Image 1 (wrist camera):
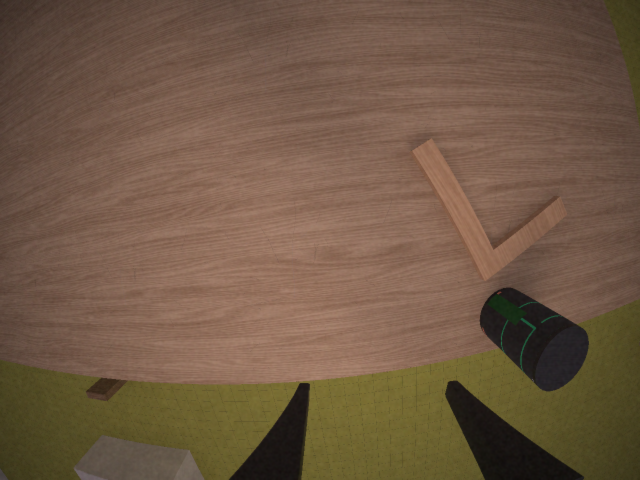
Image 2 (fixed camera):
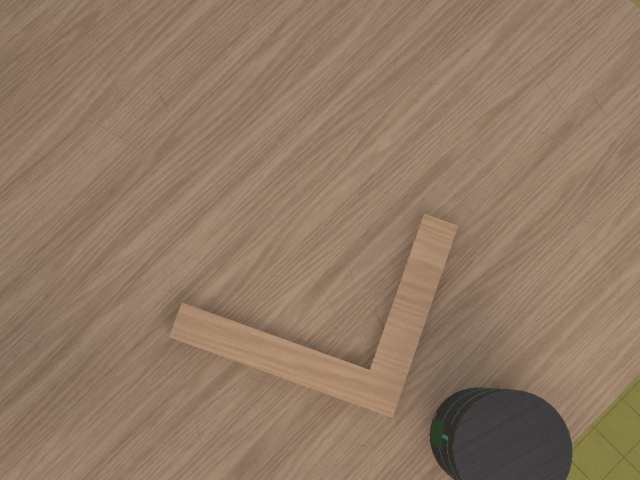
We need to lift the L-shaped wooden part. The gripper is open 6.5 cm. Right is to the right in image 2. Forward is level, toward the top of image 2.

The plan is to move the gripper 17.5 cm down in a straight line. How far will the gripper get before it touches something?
All the way
